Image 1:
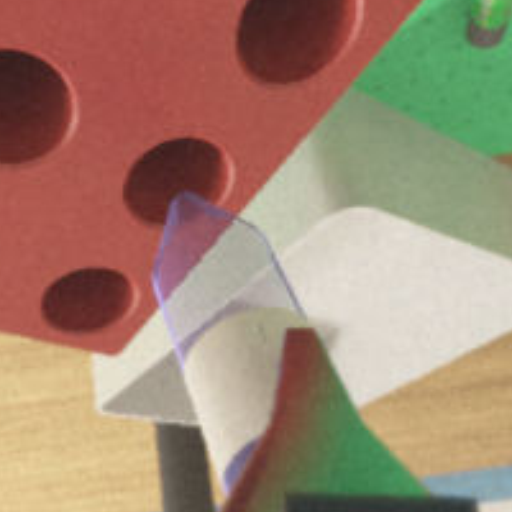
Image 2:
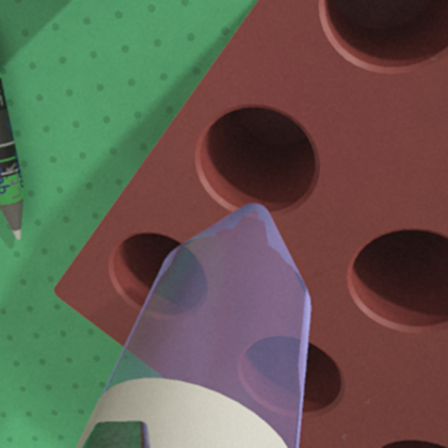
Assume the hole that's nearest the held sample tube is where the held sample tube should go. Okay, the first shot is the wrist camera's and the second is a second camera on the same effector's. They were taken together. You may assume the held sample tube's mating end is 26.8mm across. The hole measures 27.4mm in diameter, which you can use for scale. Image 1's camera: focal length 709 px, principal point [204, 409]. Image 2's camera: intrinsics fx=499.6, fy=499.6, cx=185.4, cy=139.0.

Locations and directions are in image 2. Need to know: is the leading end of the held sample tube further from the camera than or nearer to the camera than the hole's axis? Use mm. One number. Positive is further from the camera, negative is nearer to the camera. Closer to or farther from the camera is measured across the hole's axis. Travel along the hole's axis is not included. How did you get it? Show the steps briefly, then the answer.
Image 2: leading end at [254, 215], hole at [255, 163]
Image 1: leading end at [184, 204], hole at [179, 186]
Let g be the gap along the axis, d the offset away from image 2's camera, and s the offset to the right in image 2
s ≈ 3.8 mm
In image 2 it looks 10.4 mm out along the axis: 0.44 g + 0.89 d - 0.03 s = 10.4
In image 1 it looks 4.3 mm out along the axis: 0.67 g - 0.61 d - 0.41 s = 4.3
Solving: g = 13.4 mm, d = 5.2 mm
Answer: 5.2
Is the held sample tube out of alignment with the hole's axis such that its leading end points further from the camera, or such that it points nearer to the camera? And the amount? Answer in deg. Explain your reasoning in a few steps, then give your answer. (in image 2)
If it were straight, the held sample tube would be seen about 32° from end-on
It's seen about 38° from end-on
Its rear end leans 38 - 32 = 6° further from the camera, so its leading end points nearer to the camera
Answer: Nearer, 6 deg
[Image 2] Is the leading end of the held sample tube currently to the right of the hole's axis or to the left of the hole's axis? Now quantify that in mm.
Right, 3.8 mm
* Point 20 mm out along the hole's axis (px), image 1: [200, 240]
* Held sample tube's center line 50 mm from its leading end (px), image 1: [248, 354]
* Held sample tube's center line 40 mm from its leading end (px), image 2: [210, 376]
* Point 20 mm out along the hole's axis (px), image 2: [238, 205]
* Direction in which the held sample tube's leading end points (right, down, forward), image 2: [0.28, -0.46, 0.84]
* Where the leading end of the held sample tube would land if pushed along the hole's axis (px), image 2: [263, 187]
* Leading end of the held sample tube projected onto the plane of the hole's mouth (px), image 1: [170, 168]
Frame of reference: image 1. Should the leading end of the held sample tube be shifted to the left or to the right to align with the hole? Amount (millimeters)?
Right, 0.3 mm
